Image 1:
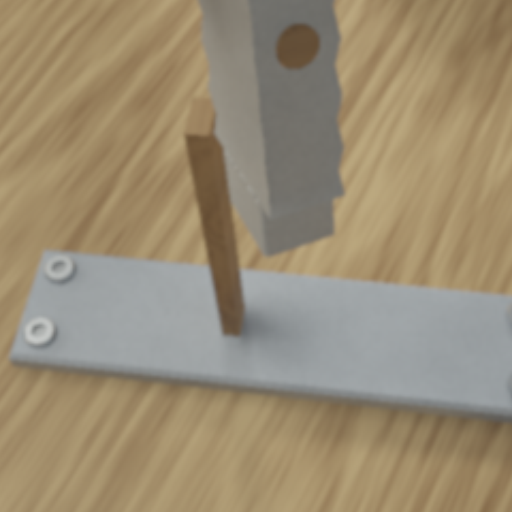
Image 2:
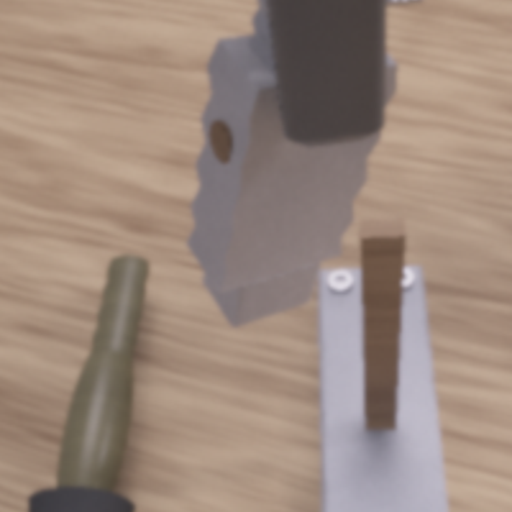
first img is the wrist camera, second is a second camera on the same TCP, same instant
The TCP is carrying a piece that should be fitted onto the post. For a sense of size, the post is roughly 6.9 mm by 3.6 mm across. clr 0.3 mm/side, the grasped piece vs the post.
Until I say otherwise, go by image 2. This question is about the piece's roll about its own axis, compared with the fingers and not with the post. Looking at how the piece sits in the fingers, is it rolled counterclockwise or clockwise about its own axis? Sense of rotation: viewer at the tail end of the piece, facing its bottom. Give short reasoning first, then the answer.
Across its bottom, its midline runs from [216, 305] to [294, 279]
Square in the fingers, that would run from [211, 290] to [300, 293]
So it's rolled about 24° counterclockwise
So: counterclockwise

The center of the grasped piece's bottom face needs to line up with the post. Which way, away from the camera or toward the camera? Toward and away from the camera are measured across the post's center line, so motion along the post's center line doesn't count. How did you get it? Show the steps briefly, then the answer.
Image 2: bottom at [256, 292], post at [382, 227]
Image 1: bottom at [281, 217], post at [200, 116]
Let g be the gap along the axis, d the offset away from image 2's camera, and s the offset to the right in image 2
s ≈ -19.1 mm
In image 2 it looks -9.0 mm out along the axis: 0.66 g + 0.74 d + 0.09 s = -9.0
In image 1 it looks 7.9 mm across the axis (right is positive): -0.97 d + 0.25 s = 7.9
Solving: g = 3.6 mm, d = -13.1 mm
So: away

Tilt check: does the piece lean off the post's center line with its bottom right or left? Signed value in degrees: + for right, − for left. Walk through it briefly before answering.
Bottom at [256, 292]
20 mm back along its center line: [280, 184]
If it were straight, that would be at [236, 191]
The difference has a component of 43.9 px right
At about 8.33 px/mm, that's 43.9 / 8.33 = 5.3 mm
Its tail end leans asin(5.3 / 20) = 15° that way, so its bottom points left
So: -15

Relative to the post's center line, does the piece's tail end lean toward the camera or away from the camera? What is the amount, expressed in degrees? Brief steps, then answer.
If it were straight, the piece would be seen about 38° from end-on
It's seen about 42° from end-on
Its tail end leans 42 - 38 = 4° away from the camera, so its bottom points toward the camera
So: away, 4°

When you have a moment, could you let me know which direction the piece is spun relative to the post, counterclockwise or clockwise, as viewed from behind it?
Counterclockwise

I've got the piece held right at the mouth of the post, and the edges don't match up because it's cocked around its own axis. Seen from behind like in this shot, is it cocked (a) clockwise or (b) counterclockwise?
b

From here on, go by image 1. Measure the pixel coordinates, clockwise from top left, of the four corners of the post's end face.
[192, 96], [217, 98], [209, 135], [183, 133]

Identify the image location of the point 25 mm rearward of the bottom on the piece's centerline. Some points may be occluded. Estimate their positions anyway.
[265, 40]

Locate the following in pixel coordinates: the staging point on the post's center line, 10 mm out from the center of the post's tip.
[192, 66]

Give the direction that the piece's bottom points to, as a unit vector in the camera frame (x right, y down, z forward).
[0.07, 0.76, 0.64]

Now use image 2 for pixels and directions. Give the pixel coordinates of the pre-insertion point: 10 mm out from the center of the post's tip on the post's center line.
[383, 181]

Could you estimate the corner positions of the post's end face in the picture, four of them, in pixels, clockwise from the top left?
[359, 219], [404, 217], [405, 235], [360, 237]

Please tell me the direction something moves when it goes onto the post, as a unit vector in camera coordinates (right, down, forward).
[0.03, 0.56, 0.83]

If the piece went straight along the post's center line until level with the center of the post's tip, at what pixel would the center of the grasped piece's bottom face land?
[259, 307]

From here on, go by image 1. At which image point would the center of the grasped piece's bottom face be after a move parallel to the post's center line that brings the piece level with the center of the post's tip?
[282, 233]

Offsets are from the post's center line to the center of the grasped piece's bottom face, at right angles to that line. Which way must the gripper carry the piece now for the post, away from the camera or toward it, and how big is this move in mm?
Away from the camera, 21.4 mm.

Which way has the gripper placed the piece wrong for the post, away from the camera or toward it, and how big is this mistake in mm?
Toward the camera, 21.4 mm.
